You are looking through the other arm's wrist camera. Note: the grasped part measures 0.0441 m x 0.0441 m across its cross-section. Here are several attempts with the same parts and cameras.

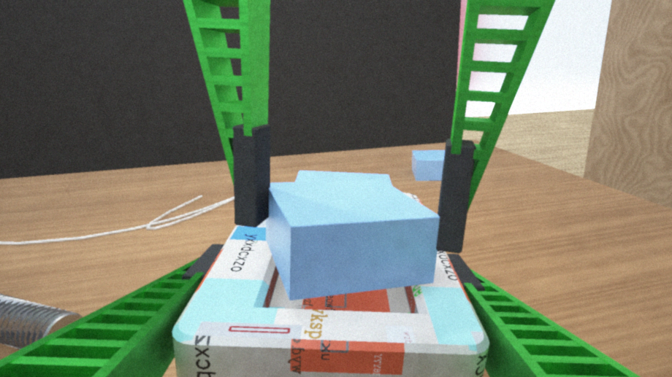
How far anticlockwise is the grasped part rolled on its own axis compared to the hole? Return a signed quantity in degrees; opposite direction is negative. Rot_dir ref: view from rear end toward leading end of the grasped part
18
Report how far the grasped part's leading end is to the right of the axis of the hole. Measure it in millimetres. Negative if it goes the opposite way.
0.0
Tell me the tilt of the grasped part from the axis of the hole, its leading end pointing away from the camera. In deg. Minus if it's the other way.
-3
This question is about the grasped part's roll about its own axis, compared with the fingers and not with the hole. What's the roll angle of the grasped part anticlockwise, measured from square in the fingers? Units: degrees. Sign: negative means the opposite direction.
30
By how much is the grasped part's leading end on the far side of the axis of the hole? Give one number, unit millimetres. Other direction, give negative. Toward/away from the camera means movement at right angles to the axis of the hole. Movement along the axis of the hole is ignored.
0.1
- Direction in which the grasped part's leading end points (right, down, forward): [-0.05, 0.96, 0.28]

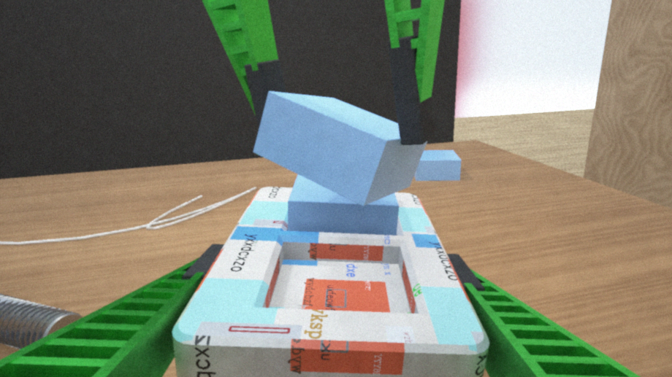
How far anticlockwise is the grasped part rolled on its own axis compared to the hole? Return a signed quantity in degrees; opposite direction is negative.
-28
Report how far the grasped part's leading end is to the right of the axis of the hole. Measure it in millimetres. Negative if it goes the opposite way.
-3.2
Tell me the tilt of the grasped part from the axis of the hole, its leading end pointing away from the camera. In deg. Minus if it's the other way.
0
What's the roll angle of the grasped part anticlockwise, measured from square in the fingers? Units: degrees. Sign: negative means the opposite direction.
3
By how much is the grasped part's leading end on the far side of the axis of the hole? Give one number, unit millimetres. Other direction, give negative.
24.2
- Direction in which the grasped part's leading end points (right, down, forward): [-0.31, 0.90, 0.31]

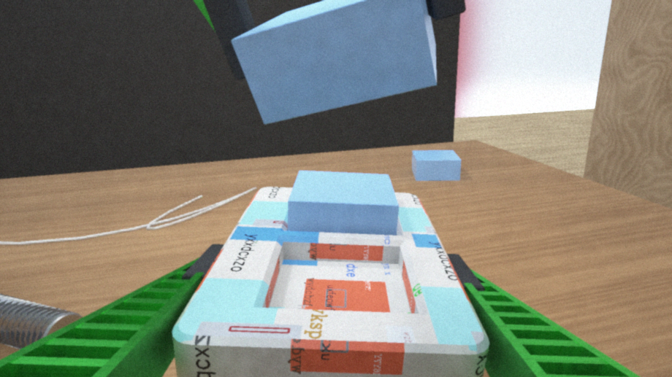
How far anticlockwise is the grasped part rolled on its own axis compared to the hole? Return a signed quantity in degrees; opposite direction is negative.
-11
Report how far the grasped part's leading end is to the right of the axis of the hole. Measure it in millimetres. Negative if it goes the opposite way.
2.2
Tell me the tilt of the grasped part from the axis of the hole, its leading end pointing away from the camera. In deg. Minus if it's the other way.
10
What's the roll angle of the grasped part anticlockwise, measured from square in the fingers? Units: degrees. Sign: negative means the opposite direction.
-10
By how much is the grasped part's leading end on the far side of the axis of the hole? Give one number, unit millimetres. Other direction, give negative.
-1.0
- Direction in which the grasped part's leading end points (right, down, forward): [0.28, 0.84, 0.46]

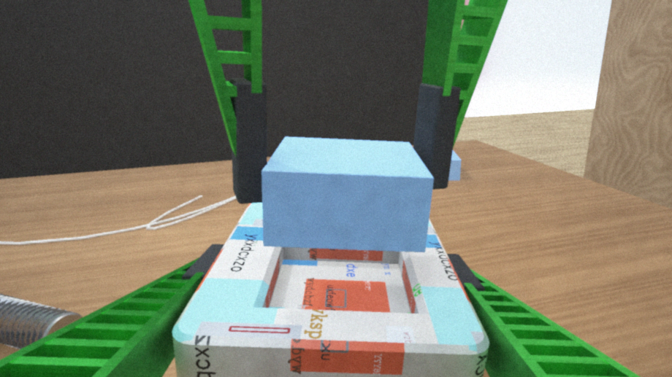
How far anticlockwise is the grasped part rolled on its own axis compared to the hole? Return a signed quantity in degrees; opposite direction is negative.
0
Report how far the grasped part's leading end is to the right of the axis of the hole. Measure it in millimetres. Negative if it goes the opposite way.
0.2
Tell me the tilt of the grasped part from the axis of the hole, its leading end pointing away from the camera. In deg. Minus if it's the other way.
0
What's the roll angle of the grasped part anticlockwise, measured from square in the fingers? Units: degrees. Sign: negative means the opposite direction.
-21
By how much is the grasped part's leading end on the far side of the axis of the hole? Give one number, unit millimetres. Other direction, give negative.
-0.4
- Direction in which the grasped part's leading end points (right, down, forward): [-0.05, 0.94, 0.33]

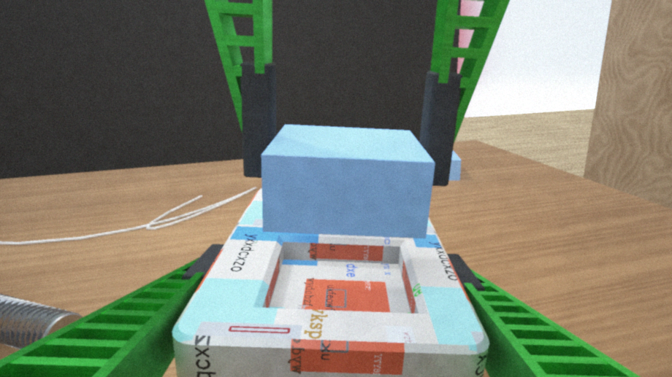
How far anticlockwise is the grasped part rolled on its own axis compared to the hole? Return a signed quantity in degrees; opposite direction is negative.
0
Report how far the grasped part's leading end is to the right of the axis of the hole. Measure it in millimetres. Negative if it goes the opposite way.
0.0
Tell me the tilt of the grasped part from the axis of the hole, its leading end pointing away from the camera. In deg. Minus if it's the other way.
0
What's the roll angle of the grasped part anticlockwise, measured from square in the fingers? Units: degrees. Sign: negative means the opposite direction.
0
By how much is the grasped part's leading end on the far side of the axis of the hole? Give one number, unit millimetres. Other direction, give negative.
0.0
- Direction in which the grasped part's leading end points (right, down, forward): [-0.05, 0.94, 0.33]

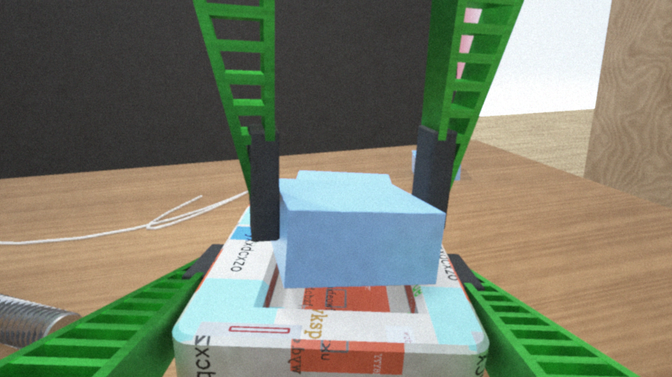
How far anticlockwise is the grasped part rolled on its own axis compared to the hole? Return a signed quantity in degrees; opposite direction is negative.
14
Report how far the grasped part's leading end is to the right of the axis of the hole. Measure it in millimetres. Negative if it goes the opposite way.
0.6
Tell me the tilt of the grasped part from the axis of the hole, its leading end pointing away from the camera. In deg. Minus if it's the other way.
-7
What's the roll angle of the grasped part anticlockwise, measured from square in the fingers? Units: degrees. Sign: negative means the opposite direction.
0
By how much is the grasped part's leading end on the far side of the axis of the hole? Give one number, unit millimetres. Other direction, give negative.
-2.8
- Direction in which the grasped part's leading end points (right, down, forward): [-0.09, 0.97, 0.20]

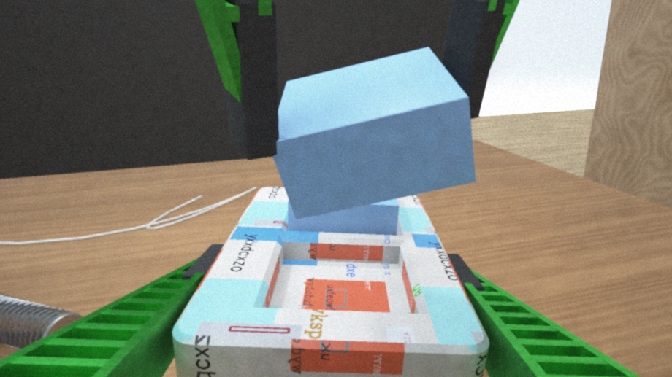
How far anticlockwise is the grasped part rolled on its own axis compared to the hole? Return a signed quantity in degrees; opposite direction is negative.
0
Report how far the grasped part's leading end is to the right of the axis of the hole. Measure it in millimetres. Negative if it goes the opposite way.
8.6
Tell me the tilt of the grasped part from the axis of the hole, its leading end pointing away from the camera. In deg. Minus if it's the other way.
14
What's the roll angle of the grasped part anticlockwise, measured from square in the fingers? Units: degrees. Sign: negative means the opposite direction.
-30
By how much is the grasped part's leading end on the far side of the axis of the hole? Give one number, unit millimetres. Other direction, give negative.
-8.7
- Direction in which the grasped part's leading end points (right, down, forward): [0.23, 0.82, 0.53]
